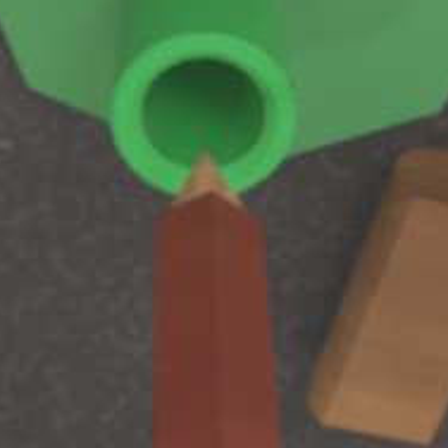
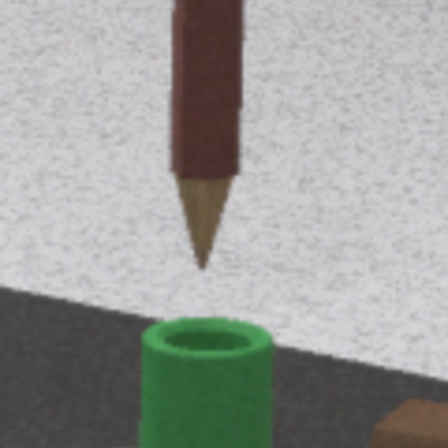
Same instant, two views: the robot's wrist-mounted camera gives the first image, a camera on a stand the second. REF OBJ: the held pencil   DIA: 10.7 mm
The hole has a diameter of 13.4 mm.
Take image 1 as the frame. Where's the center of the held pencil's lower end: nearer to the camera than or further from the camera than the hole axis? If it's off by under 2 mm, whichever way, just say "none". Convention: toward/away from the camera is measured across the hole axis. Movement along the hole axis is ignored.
none

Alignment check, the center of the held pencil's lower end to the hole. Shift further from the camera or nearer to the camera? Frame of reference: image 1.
further

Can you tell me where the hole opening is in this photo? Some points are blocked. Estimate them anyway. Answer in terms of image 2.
x=208, y=335

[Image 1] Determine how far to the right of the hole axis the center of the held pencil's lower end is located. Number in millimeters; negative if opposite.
0.0

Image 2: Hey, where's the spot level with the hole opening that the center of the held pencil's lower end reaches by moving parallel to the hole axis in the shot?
x=200, y=335

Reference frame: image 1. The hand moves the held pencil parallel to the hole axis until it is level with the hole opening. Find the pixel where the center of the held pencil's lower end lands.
x=203, y=110

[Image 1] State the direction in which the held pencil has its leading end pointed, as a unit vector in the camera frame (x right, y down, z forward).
[-0.04, -0.62, 0.78]

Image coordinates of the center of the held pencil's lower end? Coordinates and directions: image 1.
x=204, y=158

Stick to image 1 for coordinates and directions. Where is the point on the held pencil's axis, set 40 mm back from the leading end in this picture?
x=213, y=414

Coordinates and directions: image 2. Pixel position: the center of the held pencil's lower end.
x=201, y=269

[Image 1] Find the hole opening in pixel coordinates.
x=203, y=120

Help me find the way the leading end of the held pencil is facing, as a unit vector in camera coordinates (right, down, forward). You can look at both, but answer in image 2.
[-0.02, 0.97, 0.23]

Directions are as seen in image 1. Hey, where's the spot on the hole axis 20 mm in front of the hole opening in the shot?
x=207, y=221

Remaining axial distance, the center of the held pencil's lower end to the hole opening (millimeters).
10.2 mm
